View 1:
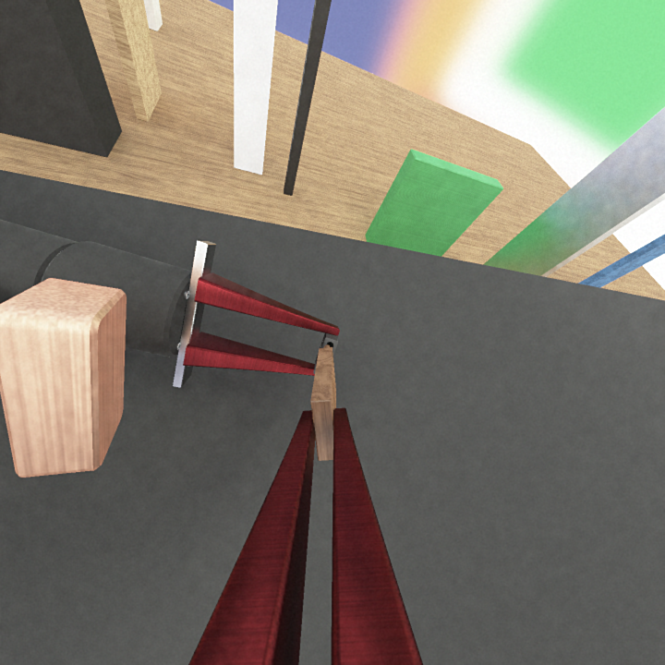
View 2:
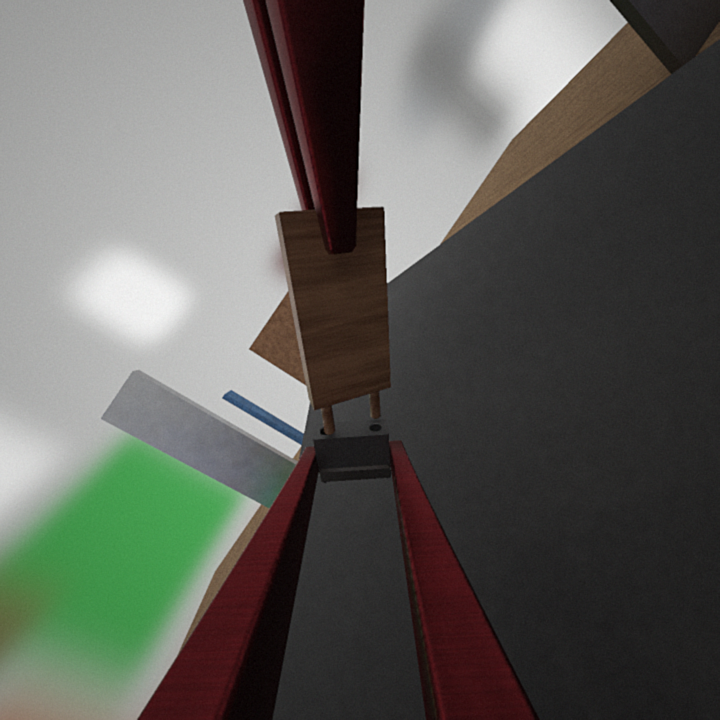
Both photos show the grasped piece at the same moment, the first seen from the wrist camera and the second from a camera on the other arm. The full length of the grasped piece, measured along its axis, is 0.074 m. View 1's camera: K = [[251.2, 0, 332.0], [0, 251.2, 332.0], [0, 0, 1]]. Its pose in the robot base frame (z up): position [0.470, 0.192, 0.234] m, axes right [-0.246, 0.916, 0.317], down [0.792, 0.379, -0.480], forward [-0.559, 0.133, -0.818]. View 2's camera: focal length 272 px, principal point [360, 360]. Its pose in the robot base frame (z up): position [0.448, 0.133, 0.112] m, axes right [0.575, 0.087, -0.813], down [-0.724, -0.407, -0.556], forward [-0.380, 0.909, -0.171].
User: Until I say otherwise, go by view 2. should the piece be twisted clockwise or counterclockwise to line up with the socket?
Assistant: clockwise
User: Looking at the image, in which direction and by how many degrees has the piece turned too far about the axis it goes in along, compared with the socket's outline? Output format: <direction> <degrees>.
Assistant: counterclockwise 23.4
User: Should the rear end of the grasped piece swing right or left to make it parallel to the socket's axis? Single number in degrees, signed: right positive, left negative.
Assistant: -0.5
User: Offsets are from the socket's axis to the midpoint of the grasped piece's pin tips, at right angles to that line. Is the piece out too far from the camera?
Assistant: Yes
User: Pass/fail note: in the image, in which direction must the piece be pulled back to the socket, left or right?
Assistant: Left
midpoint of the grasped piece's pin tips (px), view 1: [328, 360]
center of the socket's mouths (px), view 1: [325, 357]
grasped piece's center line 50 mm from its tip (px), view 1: [326, 400]
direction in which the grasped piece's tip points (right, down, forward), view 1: [0.01, -0.30, 0.96]
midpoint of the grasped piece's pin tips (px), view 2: [353, 424]
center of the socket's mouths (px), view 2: [350, 428]
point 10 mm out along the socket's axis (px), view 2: [347, 407]
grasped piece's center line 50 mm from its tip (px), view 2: [339, 296]
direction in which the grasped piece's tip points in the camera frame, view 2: [0.08, 0.90, 0.42]
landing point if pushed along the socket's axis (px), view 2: [353, 424]
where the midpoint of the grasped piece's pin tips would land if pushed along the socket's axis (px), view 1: [328, 360]
